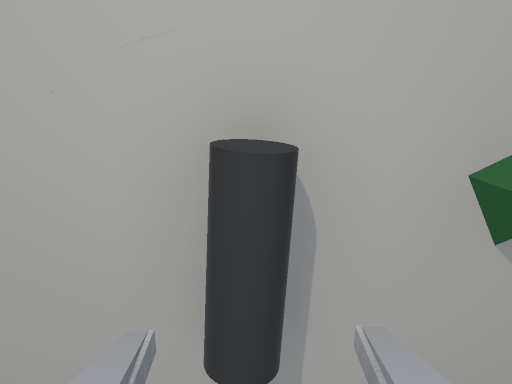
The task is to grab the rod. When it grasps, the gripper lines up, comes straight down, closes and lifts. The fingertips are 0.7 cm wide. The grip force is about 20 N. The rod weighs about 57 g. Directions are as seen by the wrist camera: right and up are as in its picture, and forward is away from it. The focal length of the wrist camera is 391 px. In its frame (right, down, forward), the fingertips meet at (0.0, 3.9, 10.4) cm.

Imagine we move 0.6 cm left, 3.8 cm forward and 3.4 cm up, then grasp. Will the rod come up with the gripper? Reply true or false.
true

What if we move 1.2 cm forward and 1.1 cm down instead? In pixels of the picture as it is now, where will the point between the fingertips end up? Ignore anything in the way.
(255, 361)

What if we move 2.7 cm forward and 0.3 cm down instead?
(255, 315)
